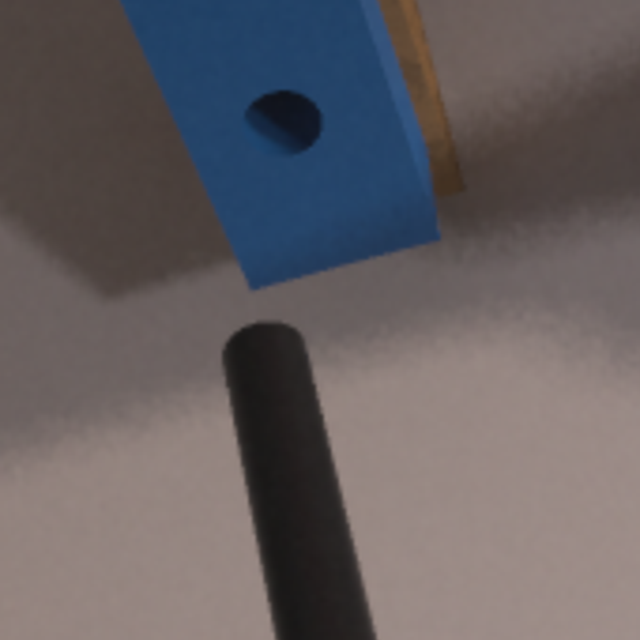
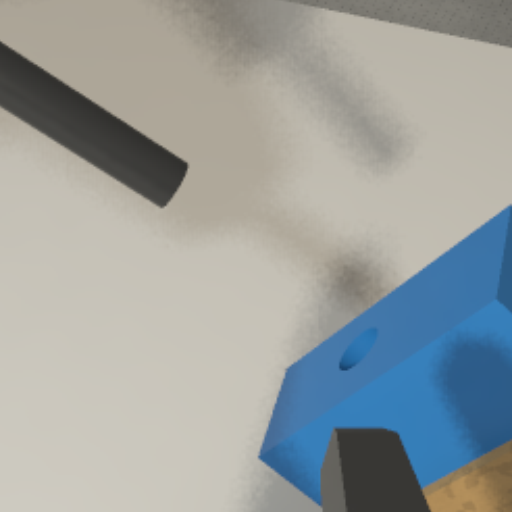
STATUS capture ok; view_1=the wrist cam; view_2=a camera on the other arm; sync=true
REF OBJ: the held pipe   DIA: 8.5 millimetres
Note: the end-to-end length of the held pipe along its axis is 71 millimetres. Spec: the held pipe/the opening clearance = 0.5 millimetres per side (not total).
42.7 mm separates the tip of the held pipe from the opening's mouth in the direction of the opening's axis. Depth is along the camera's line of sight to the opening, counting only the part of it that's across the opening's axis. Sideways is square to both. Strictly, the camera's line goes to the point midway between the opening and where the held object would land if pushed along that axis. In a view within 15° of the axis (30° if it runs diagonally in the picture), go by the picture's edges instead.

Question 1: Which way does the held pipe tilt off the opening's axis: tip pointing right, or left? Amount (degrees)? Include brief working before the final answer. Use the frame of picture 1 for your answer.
Tip at [264, 353]
30 mm back along its center line: [311, 573]
If it were straight, that would be at [268, 566]
The difference has a component of 43.1 px right
At about 11.4 px/mm, that's 43.1 / 11.4 = 3.8 mm
Its tail end leans asin(3.8 / 30) = 7° that way, so its tip points left
Final answer: Left, 7°
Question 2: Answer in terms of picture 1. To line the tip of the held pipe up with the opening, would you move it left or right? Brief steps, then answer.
Tip at [264, 353], opening at [282, 124]
Gap along the axis ≈ 42.7 mm
Pushed straight in, it lands at [261, 137]
Its miss has a component of 21.2 px left
Scale that way ≈ 8.47 px/mm
Offset = 21.2 / 8.47 = 2.5 mm
Final answer: Right
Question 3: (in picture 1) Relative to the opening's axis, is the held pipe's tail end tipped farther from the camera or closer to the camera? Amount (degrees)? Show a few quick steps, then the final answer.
If it were straight, the held pipe would be seen about 39° from end-on
It's seen about 42° from end-on
Its tail end leans 42 - 39 = 3° farther from the camera, so its tip points closer to the camera
Final answer: Farther, 3°
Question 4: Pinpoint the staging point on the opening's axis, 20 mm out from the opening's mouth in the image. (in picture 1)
[285, 214]
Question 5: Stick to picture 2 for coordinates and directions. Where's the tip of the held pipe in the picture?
[174, 185]
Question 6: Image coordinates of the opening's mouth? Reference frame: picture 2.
[358, 349]
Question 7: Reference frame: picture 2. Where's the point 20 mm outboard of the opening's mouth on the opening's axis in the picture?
[274, 278]
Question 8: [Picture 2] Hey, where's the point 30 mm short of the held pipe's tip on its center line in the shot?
[16, 85]
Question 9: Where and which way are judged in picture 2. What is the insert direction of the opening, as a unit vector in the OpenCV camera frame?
[0.77, 0.56, 0.30]
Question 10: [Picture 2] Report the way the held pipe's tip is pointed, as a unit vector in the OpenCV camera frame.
[0.84, 0.45, 0.30]
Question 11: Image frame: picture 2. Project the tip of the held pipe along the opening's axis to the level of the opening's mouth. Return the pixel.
[357, 341]
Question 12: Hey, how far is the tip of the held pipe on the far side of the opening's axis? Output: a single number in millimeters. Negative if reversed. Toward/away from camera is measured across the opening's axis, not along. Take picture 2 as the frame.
+3.0
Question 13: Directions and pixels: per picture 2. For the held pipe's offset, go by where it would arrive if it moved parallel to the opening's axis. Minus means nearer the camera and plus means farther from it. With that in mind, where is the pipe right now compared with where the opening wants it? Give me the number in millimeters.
+3.0 mm
